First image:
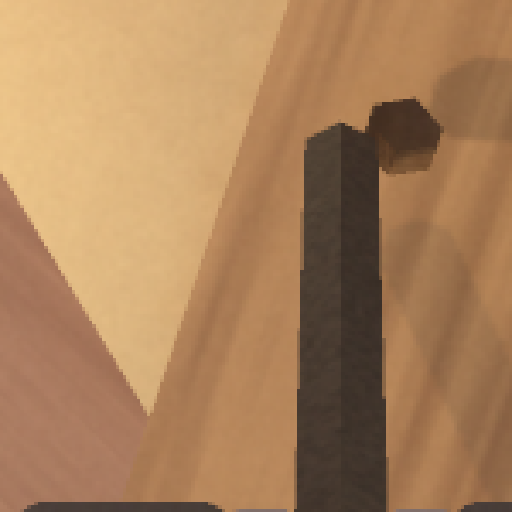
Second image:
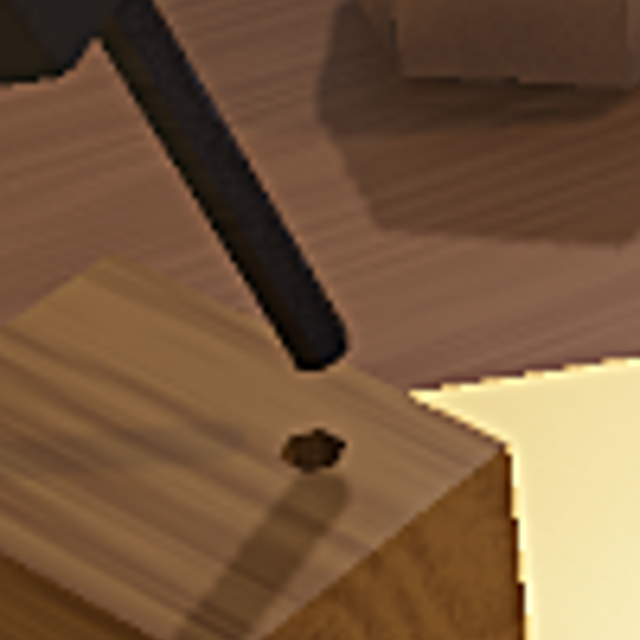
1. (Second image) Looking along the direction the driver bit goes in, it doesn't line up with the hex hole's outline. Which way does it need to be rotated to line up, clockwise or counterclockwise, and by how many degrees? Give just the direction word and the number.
clockwise 17
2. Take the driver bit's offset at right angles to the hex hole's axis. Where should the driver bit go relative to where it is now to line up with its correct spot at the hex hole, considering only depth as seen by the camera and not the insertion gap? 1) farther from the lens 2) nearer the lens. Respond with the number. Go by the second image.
2
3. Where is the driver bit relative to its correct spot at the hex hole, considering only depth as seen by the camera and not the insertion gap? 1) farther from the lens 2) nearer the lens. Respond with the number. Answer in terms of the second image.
1
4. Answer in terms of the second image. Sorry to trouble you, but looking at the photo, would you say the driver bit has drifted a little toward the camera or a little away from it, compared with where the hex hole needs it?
away
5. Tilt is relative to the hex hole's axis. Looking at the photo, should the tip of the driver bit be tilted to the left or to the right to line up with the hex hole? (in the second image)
To the left.
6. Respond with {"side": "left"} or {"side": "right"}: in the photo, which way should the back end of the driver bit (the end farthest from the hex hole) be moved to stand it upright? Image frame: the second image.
{"side": "right"}
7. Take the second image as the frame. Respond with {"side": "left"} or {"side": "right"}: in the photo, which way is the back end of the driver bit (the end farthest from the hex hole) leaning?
{"side": "left"}
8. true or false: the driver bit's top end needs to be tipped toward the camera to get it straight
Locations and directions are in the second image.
true
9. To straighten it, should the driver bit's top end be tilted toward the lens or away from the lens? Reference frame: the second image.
Toward the lens, 4 degrees.
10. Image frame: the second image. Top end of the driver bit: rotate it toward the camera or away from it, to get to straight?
Toward
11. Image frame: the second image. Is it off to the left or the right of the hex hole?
right
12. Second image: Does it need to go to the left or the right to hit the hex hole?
left
